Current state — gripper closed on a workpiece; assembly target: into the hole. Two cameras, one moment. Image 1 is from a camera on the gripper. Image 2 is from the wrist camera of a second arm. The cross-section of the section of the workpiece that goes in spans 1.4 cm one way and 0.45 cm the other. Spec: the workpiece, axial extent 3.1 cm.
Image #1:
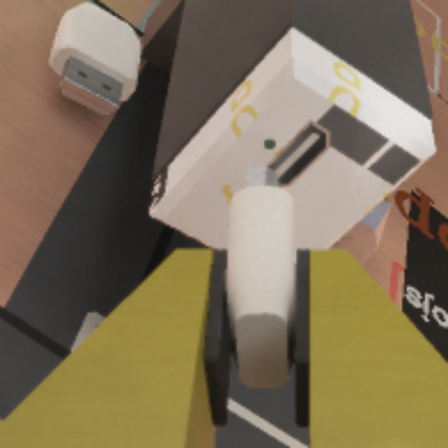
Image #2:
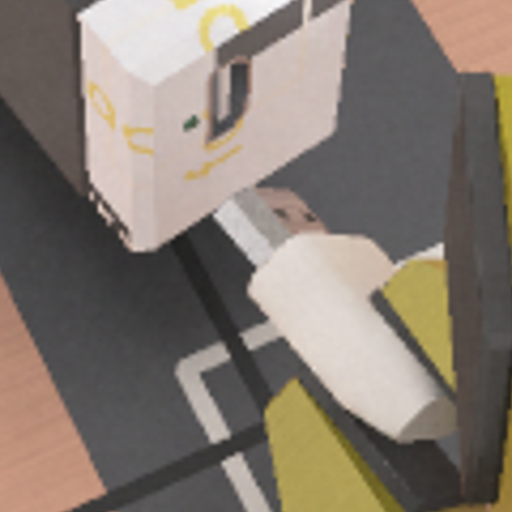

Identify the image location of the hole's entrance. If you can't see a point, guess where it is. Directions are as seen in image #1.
(295, 158)

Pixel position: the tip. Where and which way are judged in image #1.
(264, 199)

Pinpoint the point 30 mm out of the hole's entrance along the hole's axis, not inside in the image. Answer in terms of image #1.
(295, 293)

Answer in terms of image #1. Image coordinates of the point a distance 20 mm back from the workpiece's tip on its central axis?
(263, 292)

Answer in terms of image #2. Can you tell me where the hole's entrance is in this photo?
(228, 97)

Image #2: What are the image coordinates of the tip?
(257, 202)

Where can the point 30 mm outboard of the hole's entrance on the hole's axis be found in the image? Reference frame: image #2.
(402, 300)

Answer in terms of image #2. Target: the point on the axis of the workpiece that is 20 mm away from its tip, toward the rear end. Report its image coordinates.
(374, 339)

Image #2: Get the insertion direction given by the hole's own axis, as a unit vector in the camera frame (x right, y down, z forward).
[-0.60, -0.69, 0.40]

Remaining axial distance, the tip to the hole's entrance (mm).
11.2 mm

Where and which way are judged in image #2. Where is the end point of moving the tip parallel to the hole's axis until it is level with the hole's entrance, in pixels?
(195, 127)

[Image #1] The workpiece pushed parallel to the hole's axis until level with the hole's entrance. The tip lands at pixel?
(266, 153)

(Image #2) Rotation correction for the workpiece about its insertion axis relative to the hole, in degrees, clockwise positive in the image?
+38

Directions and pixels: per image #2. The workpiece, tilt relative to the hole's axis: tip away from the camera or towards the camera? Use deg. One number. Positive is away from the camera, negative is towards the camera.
1

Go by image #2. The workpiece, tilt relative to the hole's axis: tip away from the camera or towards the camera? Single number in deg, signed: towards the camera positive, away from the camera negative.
-1
